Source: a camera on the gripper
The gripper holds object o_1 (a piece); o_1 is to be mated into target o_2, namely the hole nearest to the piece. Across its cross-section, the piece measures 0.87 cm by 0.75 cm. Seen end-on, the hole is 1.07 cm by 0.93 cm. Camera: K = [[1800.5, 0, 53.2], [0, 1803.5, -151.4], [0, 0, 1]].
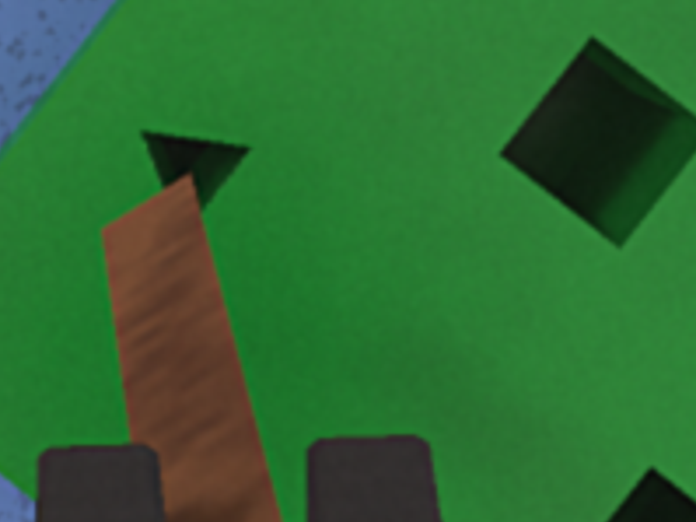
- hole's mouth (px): (191, 171)
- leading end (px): (162, 224)
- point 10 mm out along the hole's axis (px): (193, 190)
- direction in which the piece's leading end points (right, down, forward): [-0.03, -0.23, 0.97]
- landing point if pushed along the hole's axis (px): (161, 179)
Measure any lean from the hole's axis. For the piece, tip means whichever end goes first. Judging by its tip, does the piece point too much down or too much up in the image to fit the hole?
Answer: up
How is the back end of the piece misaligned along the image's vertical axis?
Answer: Tilted down
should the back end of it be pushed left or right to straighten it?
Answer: left
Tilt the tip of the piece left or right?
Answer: Right
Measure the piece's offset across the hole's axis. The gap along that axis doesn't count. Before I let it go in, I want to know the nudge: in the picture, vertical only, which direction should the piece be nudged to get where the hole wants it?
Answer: Up
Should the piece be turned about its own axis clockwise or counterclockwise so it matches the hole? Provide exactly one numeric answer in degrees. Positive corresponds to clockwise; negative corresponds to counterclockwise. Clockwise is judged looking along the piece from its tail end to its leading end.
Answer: +41
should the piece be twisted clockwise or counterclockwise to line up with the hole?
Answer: clockwise
